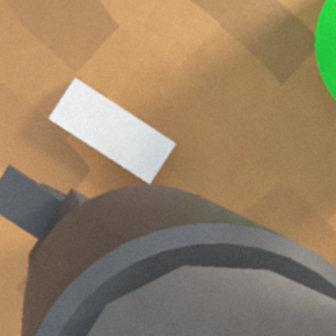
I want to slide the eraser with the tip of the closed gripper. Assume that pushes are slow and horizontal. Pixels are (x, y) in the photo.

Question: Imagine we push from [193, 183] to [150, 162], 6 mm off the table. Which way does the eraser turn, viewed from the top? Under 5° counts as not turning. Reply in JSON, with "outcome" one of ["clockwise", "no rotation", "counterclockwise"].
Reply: {"outcome": "no rotation"}
